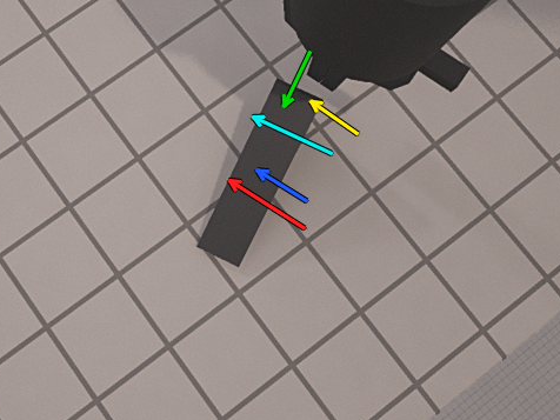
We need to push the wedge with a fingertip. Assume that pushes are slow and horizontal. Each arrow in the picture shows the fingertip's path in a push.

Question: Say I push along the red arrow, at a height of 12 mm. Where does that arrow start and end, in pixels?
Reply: From (304, 228) to (229, 180)

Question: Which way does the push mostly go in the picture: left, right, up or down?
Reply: left

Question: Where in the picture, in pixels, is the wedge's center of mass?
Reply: (265, 157)

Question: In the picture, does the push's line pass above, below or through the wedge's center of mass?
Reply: Below it

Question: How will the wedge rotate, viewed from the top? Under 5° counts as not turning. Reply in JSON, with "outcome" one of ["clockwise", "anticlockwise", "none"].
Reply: {"outcome": "clockwise"}
